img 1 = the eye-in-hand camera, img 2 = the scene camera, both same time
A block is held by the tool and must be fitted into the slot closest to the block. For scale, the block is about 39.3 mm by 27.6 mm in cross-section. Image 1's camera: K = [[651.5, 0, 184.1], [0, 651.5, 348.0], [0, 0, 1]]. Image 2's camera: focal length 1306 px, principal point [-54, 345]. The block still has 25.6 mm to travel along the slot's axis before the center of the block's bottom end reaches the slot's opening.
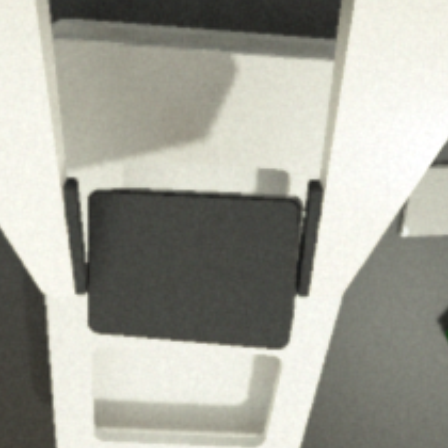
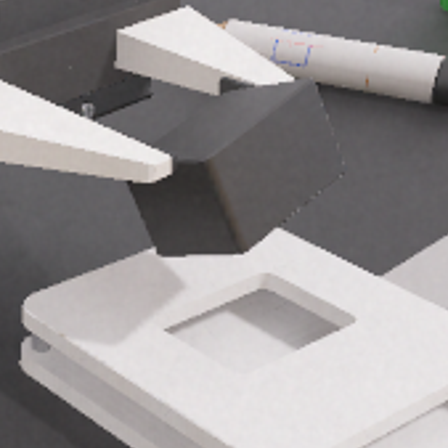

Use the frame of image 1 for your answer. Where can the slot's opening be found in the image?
[202, 219]

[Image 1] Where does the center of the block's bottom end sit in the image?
[207, 256]

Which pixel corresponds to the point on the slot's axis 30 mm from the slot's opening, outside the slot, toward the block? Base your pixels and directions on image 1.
[207, 286]

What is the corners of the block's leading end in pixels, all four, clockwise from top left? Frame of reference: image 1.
[124, 189], [301, 198], [290, 322], [122, 308]

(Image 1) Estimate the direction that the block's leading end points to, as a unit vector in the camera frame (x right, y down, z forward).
[0.19, -0.25, 0.95]

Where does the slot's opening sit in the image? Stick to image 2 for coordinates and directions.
[254, 319]

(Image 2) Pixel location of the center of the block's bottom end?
[252, 214]

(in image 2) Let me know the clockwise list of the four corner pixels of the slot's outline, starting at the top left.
[146, 320], [266, 270], [362, 319], [240, 376]

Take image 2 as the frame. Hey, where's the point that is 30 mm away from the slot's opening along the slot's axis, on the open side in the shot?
[272, 204]

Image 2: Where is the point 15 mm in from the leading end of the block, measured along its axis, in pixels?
[228, 155]

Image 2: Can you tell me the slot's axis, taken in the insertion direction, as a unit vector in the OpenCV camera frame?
[-0.01, 0.84, 0.54]

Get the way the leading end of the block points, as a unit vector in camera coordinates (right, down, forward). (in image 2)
[0.42, 0.85, 0.32]

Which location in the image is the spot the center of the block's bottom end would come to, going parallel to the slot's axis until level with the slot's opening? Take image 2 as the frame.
[237, 311]

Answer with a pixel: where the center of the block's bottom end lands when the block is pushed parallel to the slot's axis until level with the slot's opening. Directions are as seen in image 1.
[203, 201]

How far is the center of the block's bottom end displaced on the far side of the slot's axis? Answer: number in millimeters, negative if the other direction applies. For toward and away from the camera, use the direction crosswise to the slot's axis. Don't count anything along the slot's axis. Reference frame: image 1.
-5.0

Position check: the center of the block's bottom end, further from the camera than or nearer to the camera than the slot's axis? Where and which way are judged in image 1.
nearer

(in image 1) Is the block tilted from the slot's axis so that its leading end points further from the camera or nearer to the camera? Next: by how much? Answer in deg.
26.0 degrees further

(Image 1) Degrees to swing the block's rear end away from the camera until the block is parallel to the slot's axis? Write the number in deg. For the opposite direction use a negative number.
26.0

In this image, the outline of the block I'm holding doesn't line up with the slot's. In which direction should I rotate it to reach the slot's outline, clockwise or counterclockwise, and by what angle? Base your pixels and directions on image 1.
Clockwise, 4.3°.

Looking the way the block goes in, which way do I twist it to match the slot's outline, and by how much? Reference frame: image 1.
Clockwise, 4.3°
